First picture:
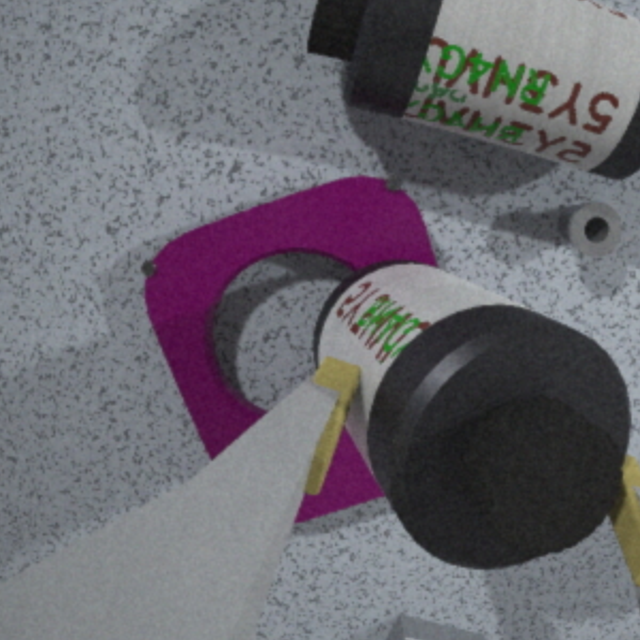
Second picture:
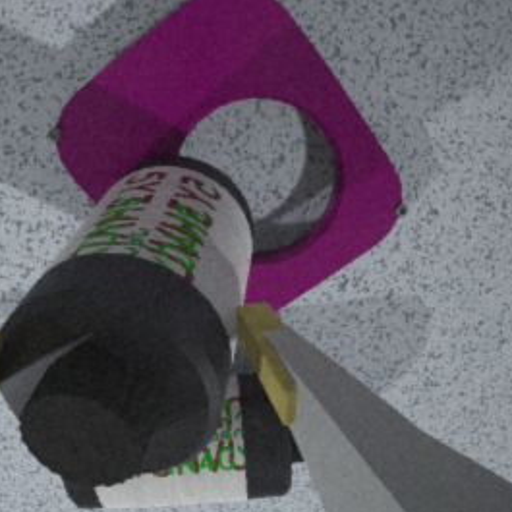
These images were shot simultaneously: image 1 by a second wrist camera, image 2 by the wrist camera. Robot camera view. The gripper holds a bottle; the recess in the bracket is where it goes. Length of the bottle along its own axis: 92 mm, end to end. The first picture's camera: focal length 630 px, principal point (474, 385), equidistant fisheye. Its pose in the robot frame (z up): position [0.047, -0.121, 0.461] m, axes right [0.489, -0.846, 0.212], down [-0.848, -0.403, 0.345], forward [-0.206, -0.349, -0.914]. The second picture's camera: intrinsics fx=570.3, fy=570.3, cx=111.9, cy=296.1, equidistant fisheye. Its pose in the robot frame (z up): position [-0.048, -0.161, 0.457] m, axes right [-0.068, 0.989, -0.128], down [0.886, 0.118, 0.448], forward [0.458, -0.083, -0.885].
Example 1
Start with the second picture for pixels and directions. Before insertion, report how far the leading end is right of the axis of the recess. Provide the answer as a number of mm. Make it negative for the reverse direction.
-26.5
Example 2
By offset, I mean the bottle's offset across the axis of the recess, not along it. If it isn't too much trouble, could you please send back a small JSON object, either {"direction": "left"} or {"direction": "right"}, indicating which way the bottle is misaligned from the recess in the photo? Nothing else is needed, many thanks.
{"direction": "left"}
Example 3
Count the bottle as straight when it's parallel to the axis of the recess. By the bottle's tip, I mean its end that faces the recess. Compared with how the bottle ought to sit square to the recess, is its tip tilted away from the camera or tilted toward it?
Toward it
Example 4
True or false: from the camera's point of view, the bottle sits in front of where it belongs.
False
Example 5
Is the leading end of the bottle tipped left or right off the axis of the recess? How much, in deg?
right, 10 degrees
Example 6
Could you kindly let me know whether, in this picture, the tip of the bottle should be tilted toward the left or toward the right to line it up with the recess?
The tip should be tilted toward the left.
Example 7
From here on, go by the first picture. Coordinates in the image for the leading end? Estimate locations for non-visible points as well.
(393, 340)
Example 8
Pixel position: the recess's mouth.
(297, 343)
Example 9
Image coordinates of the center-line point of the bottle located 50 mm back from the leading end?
(459, 400)
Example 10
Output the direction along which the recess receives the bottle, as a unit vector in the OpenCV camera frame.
[-0.21, -0.34, 0.91]
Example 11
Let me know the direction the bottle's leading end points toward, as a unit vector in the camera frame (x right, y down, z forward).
[-0.39, -0.31, 0.87]
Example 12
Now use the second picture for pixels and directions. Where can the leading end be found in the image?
(178, 226)
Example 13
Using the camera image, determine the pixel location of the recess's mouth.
(258, 182)
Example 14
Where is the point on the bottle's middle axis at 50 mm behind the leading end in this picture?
(138, 314)
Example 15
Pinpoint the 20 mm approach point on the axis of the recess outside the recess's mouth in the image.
(266, 201)
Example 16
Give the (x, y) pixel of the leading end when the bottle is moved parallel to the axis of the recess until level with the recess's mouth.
(178, 218)
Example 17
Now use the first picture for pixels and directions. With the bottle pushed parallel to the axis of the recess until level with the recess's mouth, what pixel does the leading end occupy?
(391, 333)
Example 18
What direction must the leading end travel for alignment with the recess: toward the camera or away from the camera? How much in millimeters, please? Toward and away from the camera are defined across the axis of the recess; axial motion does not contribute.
away, 1.1 mm
